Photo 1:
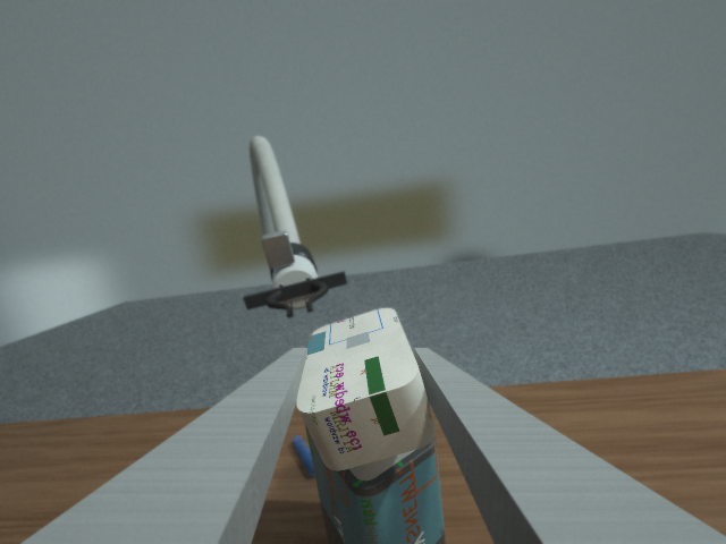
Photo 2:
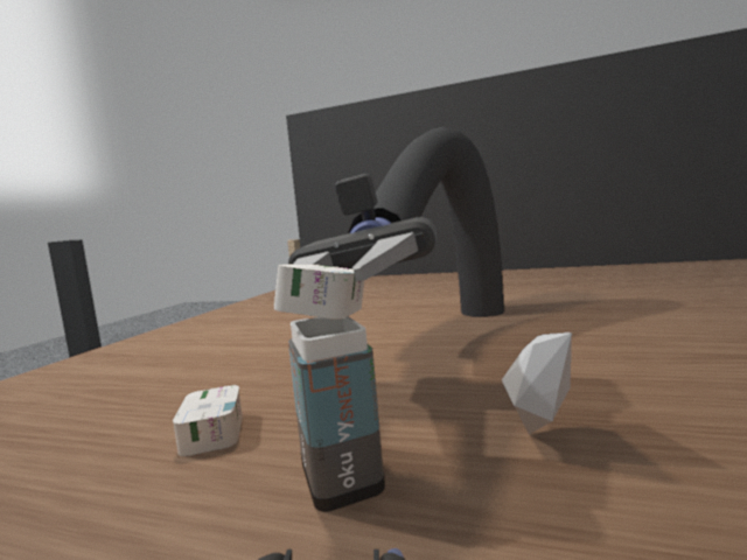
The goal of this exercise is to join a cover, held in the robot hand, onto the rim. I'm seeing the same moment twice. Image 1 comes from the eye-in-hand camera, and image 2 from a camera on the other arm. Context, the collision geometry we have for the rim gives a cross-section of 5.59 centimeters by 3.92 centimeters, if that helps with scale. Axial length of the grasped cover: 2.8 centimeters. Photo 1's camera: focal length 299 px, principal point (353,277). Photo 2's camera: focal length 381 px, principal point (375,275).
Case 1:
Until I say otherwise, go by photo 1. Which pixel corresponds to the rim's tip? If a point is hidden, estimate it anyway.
(361,403)
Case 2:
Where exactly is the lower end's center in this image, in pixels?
(372,399)
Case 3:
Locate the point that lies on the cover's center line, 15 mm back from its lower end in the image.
(362,372)
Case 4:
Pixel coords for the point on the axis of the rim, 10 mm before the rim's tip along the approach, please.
(358,385)
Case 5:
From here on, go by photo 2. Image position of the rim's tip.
(325,325)
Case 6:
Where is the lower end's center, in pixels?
(321,309)
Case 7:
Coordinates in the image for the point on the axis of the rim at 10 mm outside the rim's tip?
(324,310)
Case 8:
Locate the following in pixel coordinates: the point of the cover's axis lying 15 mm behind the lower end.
(323,287)
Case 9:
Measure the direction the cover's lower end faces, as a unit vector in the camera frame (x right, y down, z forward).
[-0.11, 0.99, 0.05]
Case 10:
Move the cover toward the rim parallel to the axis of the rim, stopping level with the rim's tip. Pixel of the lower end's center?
(322,321)
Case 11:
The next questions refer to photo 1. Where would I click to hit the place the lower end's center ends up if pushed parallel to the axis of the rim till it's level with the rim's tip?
(374,416)
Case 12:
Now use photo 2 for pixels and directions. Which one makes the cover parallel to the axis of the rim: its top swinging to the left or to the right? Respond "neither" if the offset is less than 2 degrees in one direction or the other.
Left
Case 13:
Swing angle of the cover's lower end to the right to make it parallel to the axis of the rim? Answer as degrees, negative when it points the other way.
12
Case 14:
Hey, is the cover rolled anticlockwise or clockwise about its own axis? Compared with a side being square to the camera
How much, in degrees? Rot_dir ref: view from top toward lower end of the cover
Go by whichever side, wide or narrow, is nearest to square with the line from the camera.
18 degrees clockwise
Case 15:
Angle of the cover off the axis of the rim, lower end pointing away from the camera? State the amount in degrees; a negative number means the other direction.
-2
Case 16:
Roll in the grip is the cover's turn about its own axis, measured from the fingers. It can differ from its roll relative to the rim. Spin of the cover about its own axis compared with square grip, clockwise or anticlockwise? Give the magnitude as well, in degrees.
2 degrees anticlockwise
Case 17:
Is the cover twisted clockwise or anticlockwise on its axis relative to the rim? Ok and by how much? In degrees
31 degrees clockwise
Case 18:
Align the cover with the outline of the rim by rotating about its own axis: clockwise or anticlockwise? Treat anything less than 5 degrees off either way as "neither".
Anticlockwise
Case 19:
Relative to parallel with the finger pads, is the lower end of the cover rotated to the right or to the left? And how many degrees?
18 degrees left
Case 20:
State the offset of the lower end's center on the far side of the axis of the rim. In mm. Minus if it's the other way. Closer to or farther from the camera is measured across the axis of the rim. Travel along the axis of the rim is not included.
11.7
